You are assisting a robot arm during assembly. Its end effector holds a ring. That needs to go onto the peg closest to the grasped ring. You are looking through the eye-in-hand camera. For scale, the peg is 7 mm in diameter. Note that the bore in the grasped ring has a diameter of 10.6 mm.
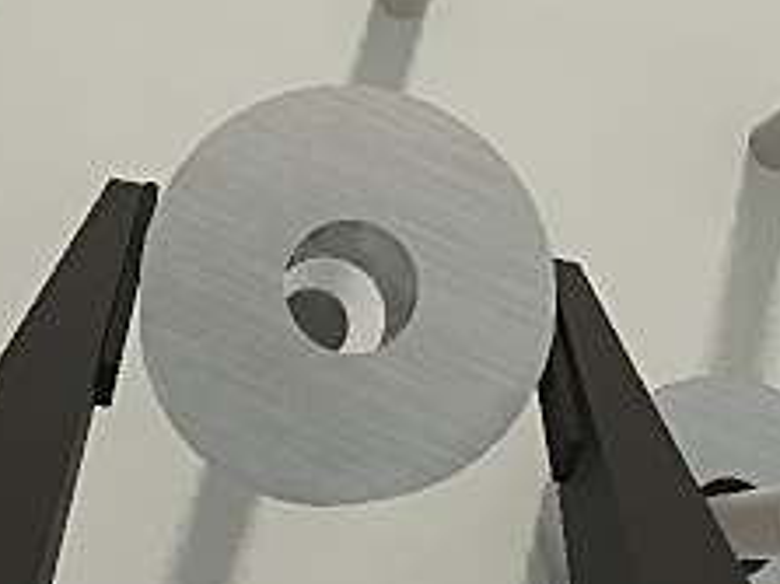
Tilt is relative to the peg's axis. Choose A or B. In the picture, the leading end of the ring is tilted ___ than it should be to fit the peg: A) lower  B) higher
B

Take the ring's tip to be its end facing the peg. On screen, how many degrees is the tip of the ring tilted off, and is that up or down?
2°, up

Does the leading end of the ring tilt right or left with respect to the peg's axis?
Right

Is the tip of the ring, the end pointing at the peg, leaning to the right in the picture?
Yes

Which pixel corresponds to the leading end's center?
(326, 316)

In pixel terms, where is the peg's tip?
(312, 324)

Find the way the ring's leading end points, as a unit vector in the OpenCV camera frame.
[-0.14, 0.25, 0.96]

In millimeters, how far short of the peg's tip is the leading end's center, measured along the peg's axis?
Hard to tell from nearly end-on: about 3 to 18 mm. A look from the side would help.

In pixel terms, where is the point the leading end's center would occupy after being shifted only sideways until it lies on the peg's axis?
(326, 308)

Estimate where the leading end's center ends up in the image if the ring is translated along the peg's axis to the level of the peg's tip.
(311, 331)
